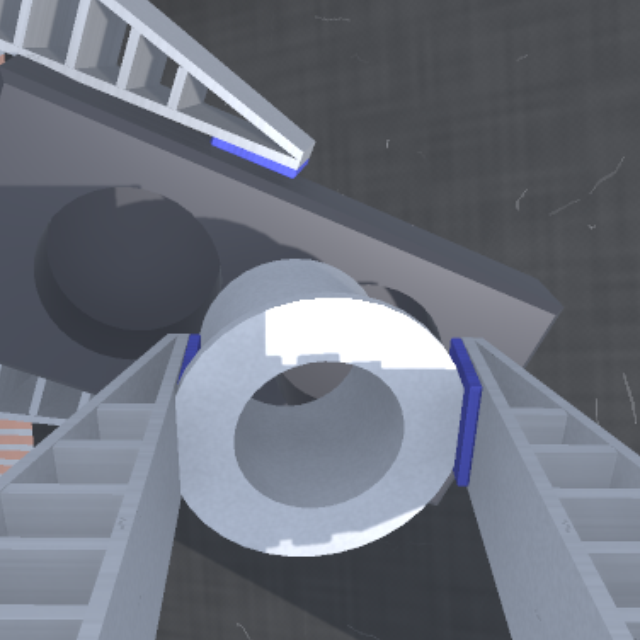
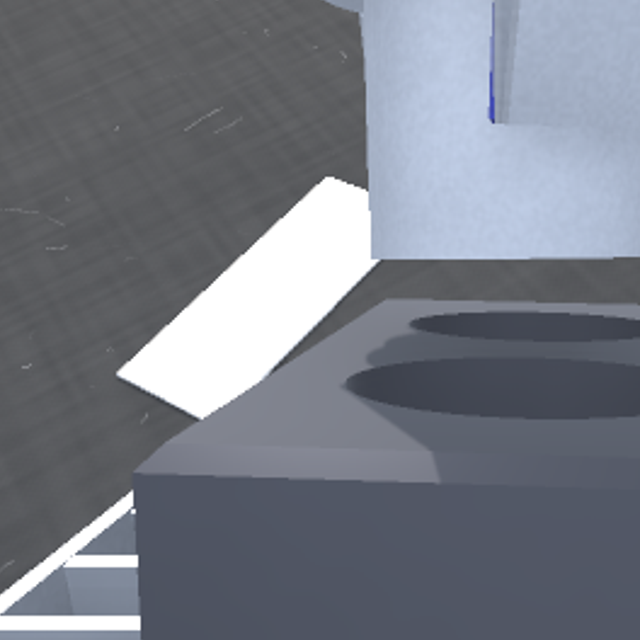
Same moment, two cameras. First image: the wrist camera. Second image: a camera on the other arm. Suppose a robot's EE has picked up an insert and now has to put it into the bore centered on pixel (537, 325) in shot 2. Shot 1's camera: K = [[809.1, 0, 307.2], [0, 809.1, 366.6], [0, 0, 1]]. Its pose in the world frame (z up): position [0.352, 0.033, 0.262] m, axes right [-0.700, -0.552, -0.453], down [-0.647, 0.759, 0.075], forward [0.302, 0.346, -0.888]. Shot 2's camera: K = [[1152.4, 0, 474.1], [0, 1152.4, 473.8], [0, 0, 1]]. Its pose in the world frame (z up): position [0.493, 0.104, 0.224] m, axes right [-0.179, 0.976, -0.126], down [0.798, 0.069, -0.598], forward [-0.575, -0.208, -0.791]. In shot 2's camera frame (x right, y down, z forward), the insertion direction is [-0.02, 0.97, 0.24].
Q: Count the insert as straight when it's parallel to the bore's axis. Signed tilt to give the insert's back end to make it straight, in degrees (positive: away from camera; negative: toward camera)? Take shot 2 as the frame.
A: -3°
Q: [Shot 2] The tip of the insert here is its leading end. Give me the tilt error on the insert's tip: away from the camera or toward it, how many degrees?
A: Toward the camera, 3°
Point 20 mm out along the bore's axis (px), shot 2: (541, 161)
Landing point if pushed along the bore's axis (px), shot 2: (512, 340)
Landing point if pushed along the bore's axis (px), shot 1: (286, 322)
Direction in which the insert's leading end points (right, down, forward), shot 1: [-0.16, -0.46, 0.87]
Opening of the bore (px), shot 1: (359, 363)
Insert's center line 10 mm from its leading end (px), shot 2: (514, 164)
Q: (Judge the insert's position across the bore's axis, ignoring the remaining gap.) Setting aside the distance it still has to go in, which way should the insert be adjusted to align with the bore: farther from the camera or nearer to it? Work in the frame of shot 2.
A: Farther
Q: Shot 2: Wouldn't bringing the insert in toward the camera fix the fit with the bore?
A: No
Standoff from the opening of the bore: 0.0092 m
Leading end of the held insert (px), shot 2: (514, 257)
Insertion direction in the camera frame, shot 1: [-0.10, -0.47, 0.88]
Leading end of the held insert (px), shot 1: (290, 345)
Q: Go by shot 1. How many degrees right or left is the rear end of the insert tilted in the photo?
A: 3° right.
